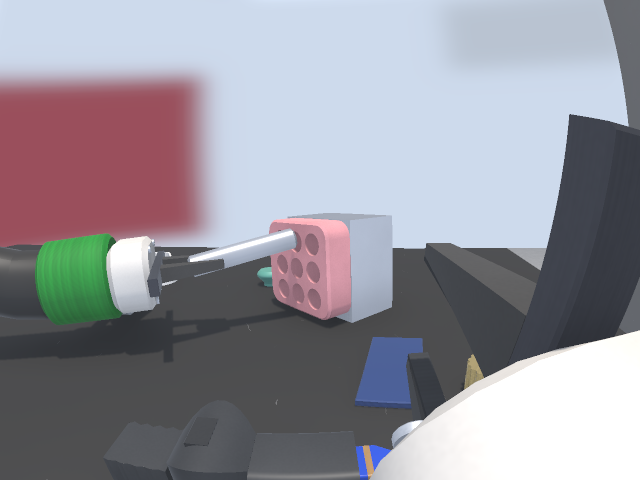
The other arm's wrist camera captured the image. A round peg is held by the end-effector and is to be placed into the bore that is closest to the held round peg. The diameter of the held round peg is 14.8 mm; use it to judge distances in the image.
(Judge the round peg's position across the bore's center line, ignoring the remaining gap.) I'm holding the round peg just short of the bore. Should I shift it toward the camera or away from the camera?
I should shift it away from the camera.

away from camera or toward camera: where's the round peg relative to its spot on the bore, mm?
toward camera, 4 mm

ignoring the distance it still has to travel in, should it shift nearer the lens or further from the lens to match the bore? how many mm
further from the lens, 4 mm

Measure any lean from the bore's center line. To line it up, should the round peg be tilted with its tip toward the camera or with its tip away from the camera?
Tilt it 18° with its tip away from the camera.

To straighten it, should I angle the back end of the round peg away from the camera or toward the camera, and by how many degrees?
Toward the camera, 18 degrees

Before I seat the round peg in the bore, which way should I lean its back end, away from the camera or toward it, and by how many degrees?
Toward the camera, by 18 degrees.

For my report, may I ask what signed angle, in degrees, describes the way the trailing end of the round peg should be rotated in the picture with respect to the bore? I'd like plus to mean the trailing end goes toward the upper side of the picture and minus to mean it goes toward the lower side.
+7°

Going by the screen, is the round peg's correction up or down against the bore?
The correction is down on the screen.

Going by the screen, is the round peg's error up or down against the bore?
The error is up on the screen.

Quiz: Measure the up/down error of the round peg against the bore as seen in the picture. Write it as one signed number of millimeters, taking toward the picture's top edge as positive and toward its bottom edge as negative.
+3 mm
